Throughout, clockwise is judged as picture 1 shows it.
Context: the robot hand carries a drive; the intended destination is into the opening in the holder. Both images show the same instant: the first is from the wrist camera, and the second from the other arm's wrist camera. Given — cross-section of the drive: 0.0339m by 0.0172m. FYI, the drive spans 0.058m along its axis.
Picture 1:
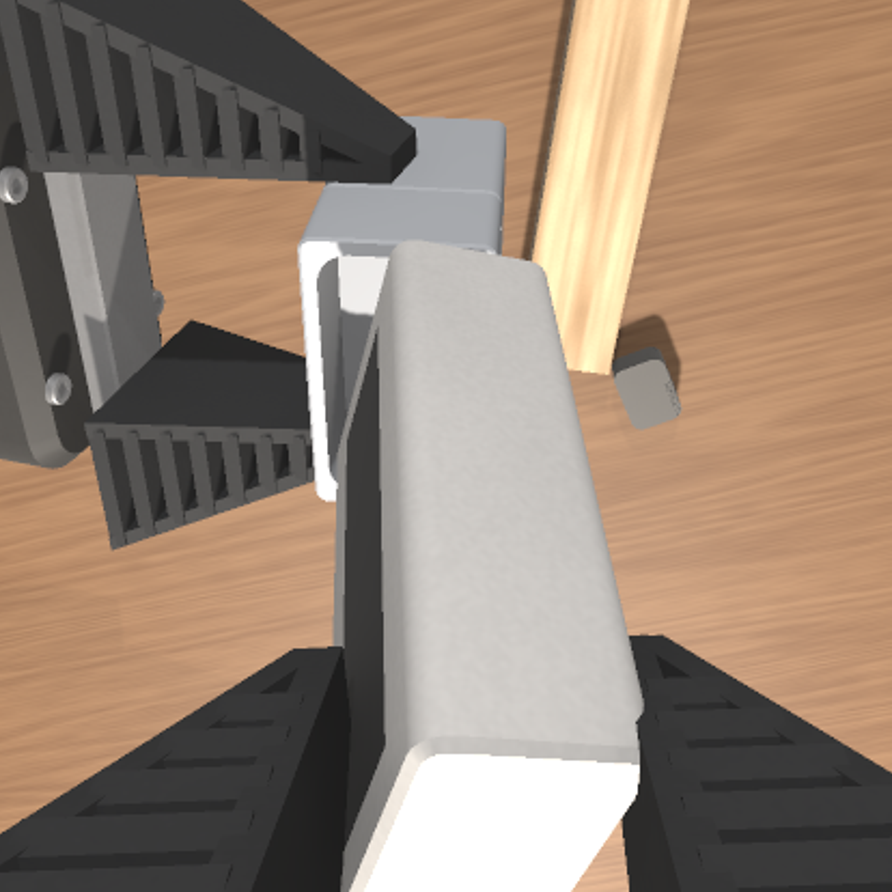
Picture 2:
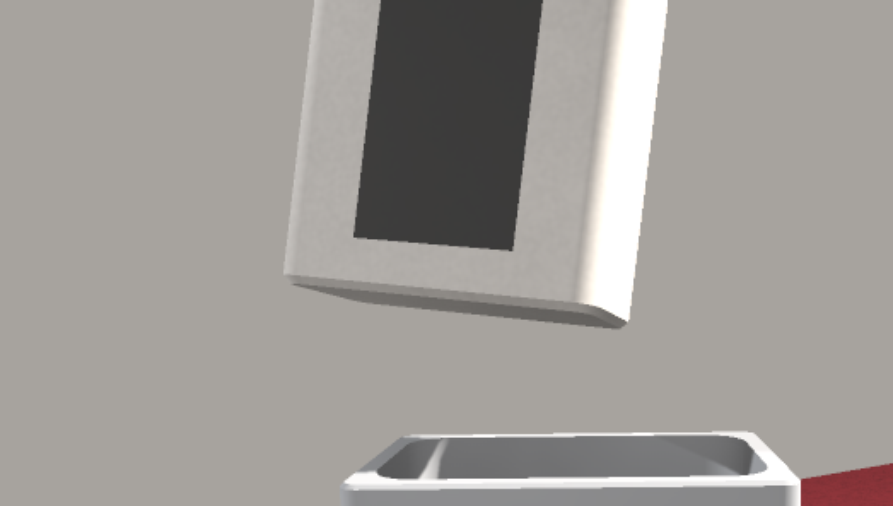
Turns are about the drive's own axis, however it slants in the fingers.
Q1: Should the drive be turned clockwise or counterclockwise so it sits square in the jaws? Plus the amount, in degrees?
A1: counterclockwise, 18.1°

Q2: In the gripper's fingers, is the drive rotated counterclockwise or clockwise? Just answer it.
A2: clockwise
